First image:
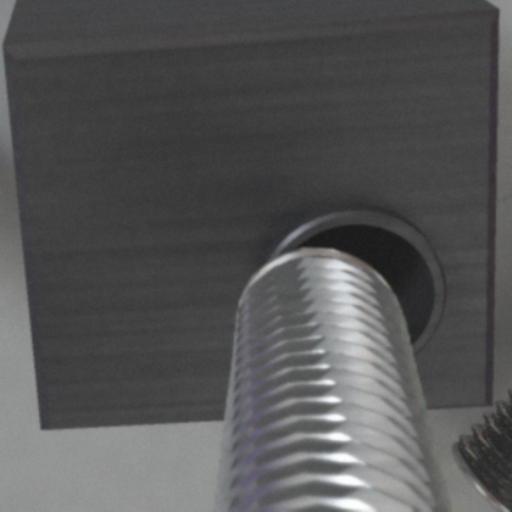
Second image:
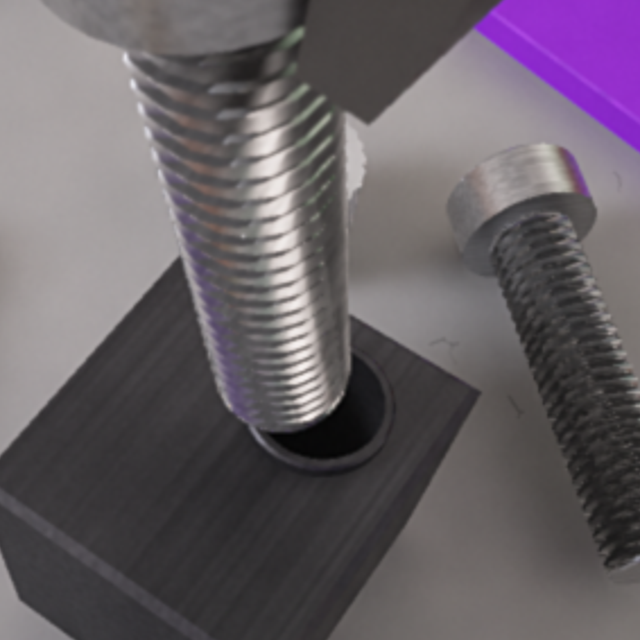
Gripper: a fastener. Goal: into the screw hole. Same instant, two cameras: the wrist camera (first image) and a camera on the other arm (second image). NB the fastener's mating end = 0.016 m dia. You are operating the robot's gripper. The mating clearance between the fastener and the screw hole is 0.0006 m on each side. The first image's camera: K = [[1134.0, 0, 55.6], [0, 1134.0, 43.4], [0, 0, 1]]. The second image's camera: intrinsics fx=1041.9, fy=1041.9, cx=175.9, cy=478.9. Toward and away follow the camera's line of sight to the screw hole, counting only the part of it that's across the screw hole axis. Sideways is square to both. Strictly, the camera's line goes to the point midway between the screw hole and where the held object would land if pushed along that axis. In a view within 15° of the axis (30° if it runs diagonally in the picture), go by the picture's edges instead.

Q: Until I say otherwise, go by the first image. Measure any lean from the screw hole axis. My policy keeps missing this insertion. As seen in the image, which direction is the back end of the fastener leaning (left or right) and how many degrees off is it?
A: Left, 6.6 degrees
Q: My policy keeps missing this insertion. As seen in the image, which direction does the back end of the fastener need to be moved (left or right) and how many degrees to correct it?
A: Right, 6.6 degrees
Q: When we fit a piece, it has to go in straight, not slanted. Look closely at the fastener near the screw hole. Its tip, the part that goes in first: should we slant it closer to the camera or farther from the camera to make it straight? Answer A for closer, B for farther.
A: A
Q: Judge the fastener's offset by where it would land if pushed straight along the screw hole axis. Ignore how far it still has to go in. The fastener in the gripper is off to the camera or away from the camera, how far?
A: To the camera, 5.0 mm.
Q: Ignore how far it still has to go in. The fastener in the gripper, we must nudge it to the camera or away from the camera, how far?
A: Away from the camera, 5.0 mm.
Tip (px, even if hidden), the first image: (318, 322)
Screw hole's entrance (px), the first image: (352, 299)
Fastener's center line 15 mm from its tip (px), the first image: (323, 395)
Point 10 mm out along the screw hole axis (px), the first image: (375, 348)
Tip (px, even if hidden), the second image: (282, 374)
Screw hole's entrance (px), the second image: (319, 400)
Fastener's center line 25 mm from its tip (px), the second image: (265, 260)
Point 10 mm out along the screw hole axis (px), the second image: (331, 360)
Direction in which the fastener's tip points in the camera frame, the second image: [0.16, 0.35, 0.92]
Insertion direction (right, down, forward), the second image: [-0.01, 0.42, 0.91]
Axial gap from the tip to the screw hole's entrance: 10.6 mm
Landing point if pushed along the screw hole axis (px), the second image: (274, 416)
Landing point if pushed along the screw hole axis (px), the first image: (299, 272)
